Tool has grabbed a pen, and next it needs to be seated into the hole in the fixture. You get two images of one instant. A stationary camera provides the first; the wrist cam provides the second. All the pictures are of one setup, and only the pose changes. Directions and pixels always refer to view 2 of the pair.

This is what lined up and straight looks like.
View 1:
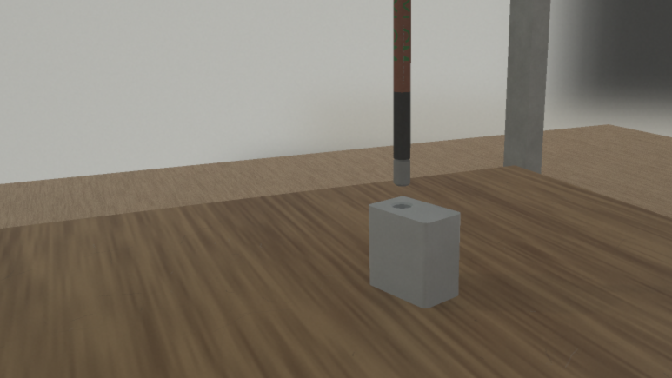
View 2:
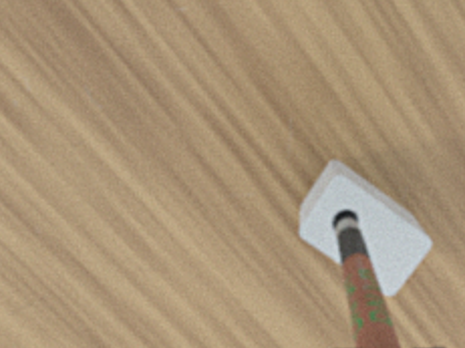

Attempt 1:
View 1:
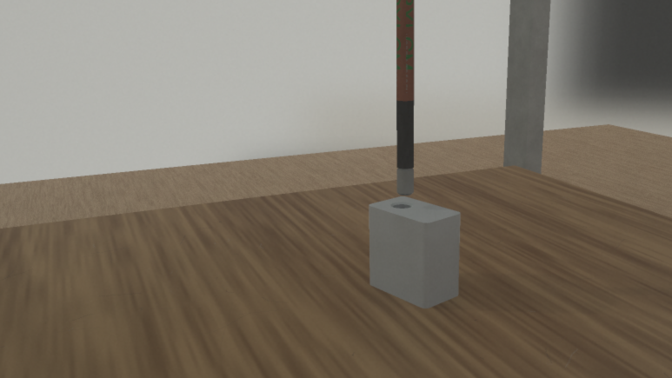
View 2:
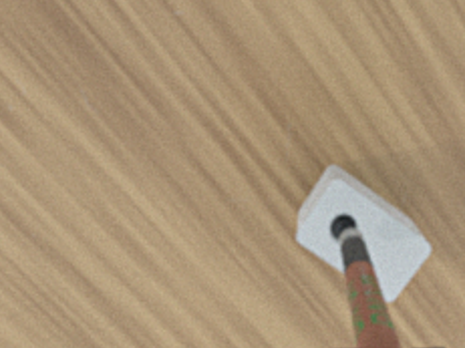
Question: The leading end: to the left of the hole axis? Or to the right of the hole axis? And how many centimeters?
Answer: 0.20 cm right
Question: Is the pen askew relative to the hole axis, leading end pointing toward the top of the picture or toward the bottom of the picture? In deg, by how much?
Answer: 1 degree down
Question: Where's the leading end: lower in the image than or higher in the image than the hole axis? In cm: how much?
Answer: 0.22 cm lower
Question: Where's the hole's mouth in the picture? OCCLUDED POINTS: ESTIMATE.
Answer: (344, 228)
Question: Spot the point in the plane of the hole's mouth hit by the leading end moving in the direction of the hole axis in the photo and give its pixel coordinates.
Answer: (350, 235)
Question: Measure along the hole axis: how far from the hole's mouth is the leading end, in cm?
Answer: 0.59 cm

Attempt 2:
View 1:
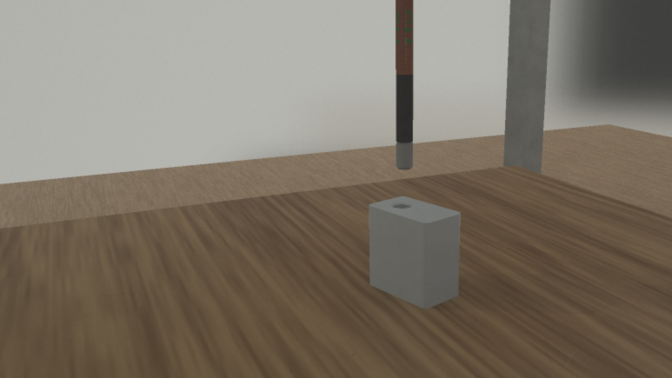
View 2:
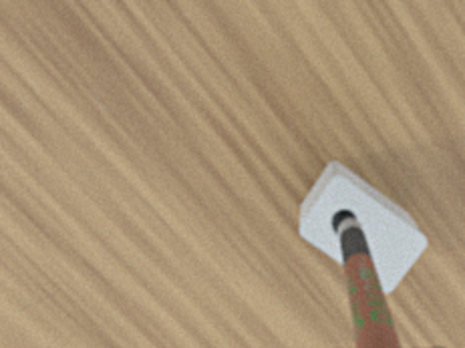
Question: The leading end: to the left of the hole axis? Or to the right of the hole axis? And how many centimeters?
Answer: 0.09 cm right
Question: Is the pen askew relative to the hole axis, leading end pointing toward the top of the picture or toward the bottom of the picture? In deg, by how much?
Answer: 0 degrees
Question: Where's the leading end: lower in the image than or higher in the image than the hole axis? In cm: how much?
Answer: 0.13 cm higher
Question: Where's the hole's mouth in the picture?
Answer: (344, 222)
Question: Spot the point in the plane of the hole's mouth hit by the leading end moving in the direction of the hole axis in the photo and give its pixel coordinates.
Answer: (347, 218)
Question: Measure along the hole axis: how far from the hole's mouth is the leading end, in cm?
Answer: 1.67 cm

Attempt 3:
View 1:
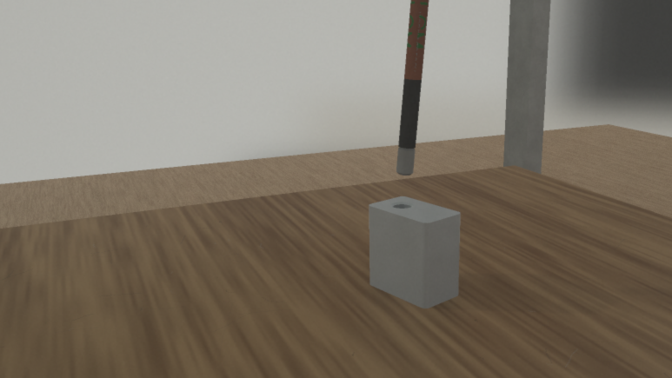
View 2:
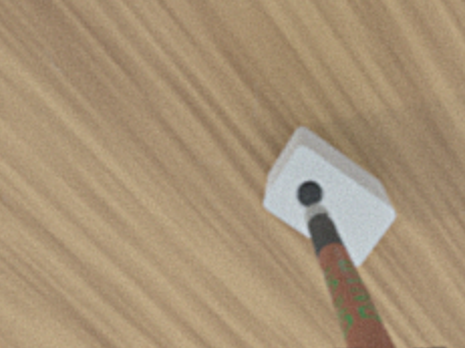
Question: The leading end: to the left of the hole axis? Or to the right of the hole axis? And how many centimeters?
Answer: 0.16 cm right
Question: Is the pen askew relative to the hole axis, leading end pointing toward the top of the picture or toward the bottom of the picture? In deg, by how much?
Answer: 2 degrees down
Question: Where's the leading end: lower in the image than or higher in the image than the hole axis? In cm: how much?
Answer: 0.24 cm lower
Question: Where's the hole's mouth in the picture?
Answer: (309, 194)
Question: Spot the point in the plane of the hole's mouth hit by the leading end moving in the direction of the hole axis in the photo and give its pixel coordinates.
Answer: (315, 202)
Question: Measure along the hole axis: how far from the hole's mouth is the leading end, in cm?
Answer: 1.50 cm

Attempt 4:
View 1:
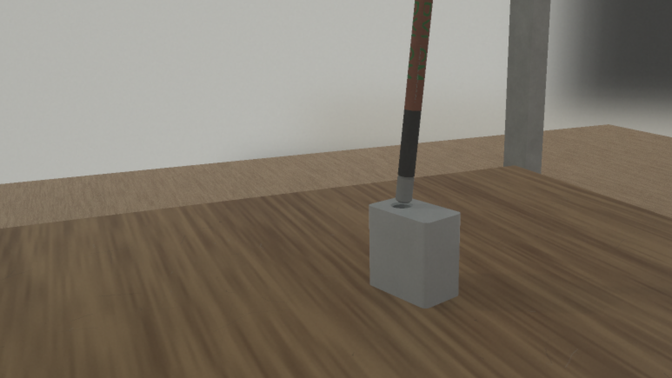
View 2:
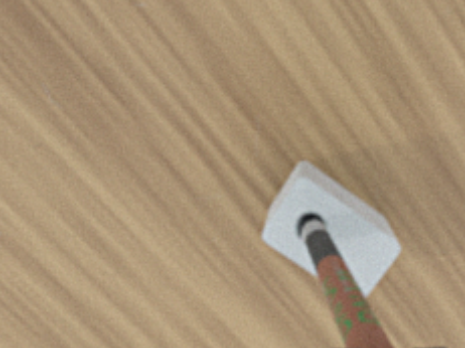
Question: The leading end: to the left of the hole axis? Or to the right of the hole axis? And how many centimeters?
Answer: 0.09 cm right
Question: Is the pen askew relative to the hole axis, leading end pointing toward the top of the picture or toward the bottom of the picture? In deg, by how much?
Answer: 0 degrees
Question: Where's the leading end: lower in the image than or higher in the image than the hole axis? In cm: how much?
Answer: 0.11 cm lower
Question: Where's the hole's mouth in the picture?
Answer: (310, 227)
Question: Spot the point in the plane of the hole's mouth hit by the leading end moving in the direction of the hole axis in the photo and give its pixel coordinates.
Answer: (314, 231)
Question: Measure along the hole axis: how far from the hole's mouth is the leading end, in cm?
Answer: 0.21 cm
